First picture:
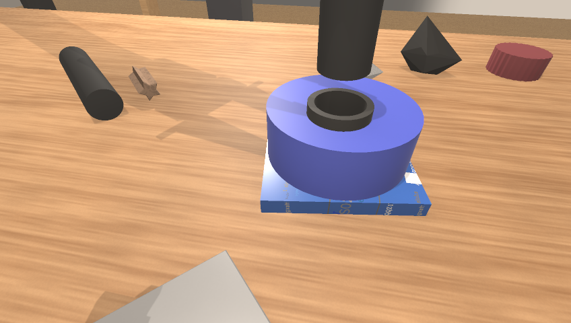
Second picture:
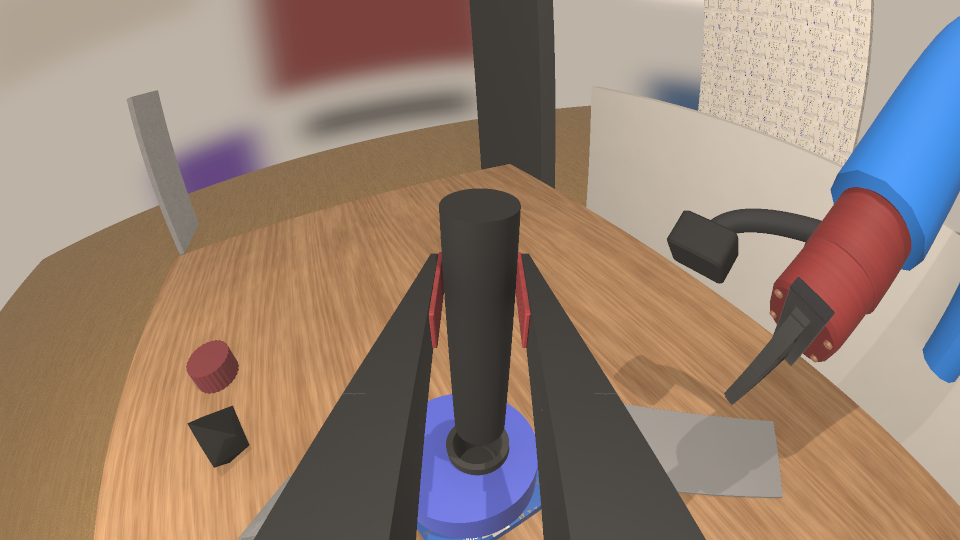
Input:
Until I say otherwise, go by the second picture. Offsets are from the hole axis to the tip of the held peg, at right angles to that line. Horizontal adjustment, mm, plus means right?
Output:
-2.6 mm
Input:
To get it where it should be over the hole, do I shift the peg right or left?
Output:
left
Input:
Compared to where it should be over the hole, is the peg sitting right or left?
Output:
right
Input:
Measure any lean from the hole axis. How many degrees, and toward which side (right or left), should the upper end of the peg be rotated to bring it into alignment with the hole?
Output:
4° to the left
